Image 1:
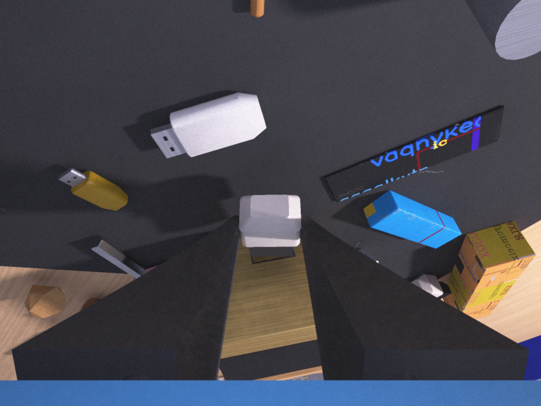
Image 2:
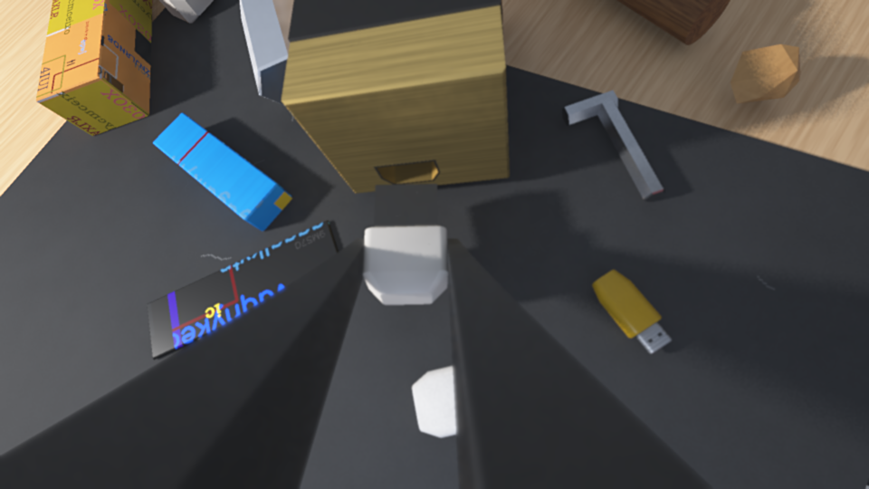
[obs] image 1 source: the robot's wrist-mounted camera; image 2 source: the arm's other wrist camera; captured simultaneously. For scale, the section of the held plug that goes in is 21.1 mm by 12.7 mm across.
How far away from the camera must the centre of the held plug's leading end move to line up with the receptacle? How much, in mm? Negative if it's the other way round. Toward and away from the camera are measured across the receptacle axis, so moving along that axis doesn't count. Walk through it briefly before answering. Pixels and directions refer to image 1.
Image 1: tip at (271, 244), receptacle at (271, 248)
Image 2: tip at (407, 194), receptacle at (409, 173)
Let g be the gap along the axis, d the offset away from image 1's camera, and s the offset to the right in image 1
s ≈ 0.2 mm
In image 1 it looks 1.6 mm out along the axis: 0.48 g + 0.88 d = 1.6
In image 2 it looks 7.2 mm out along the axis: 0.86 g + 0.51 d + 0.04 s = 7.2
Solving: g = 10.8 mm, d = -4.1 mm
Final answer: 4.1

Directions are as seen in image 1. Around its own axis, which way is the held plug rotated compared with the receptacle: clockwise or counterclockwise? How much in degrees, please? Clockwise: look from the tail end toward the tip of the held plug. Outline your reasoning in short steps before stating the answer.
Across its tip, its midline runs from (250, 245) to (292, 244)
Matched to the receptacle, that would run from (251, 248) to (292, 241)
So it's rolled about 11° clockwise
Final answer: clockwise, 11°

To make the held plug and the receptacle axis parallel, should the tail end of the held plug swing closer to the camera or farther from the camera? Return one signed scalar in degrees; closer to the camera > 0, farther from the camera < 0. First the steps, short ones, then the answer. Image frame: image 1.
If it were straight, the held plug would be seen about 29° from end-on
It's seen about 24° from end-on
Its tail end leans 29 - 24 = 5° closer to the camera, so its tip points farther from the camera
Final answer: -5
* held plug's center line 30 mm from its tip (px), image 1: (270, 216)
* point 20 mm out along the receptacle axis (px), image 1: (271, 228)
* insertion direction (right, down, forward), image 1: [0.01, 0.58, 0.82]
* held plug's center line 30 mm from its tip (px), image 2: (407, 272)
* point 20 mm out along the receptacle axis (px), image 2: (408, 222)
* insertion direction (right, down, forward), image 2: [-0.01, -0.94, 0.34]
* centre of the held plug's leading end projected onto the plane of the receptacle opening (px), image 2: (407, 167)
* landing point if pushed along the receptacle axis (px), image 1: (271, 254)

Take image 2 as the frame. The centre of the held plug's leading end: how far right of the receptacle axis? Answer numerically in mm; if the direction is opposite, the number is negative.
-0.5
